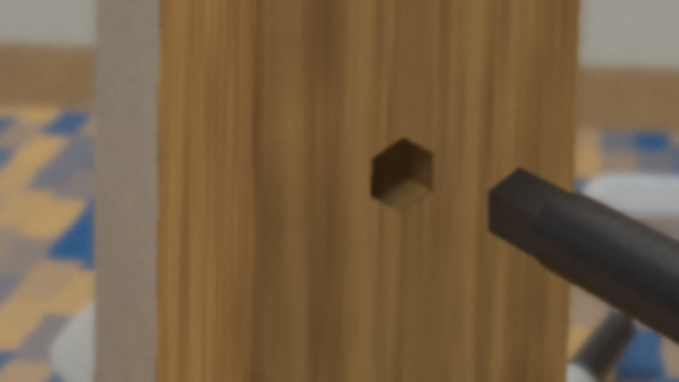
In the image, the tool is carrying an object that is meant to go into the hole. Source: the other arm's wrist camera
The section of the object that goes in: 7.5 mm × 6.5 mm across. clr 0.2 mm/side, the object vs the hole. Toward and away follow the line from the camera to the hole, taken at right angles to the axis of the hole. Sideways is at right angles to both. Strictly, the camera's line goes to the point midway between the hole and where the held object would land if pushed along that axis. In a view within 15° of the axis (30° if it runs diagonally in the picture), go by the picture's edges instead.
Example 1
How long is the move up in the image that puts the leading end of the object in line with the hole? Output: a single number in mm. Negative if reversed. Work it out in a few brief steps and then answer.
Leading end at [517, 205], hole at [402, 175]
Gap along the axis ≈ 25.3 mm
Pushed straight in, it lands at [404, 145]
Its miss has a component of 27.5 px up in the image
Scale that way ≈ 9.92 px/mm
Offset = 27.5 / 9.92 = 2.8 mm
Final answer: -2.8

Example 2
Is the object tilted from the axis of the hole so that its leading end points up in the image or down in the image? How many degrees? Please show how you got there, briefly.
Leading end at [517, 205]
20 mm back along its center line: [626, 263]
If it were straight, that would be at [626, 263]
The difference has a component of 0.0 px down in the image
At about 12.04 px/mm, that's 0.0 / 12.04 = 0.0 mm
Its back end leans asin(0.0 / 20) = 0° that way
Final answer: 0 deg
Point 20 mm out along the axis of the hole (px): [489, 224]
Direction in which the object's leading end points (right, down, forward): [-0.40, -0.15, 0.90]
